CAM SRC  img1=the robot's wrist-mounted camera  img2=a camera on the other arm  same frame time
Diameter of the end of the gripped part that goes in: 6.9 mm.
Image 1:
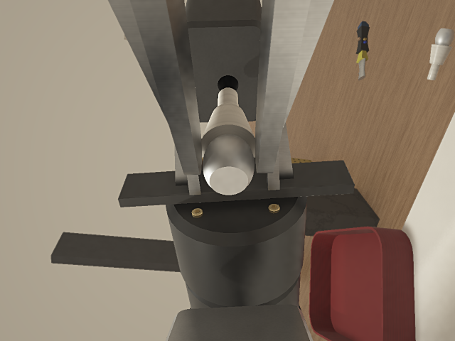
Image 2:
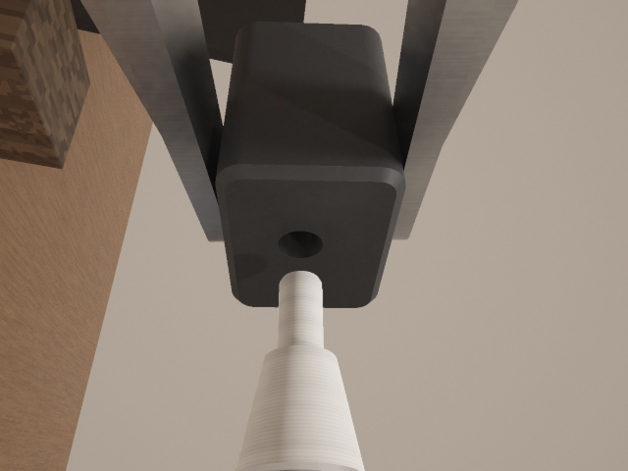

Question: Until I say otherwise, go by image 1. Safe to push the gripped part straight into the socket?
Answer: Yes. It's lined up and straight, so slide it straight in.
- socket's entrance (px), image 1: (228, 84)
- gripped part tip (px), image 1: (228, 95)
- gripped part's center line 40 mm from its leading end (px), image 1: (228, 172)
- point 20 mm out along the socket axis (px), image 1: (228, 115)
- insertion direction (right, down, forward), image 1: [0.00, -0.66, 0.75]
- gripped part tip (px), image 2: (300, 281)
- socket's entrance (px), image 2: (300, 244)
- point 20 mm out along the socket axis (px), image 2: (300, 354)
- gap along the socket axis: 7.4 mm
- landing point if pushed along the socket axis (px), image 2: (300, 244)
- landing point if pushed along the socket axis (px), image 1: (227, 84)
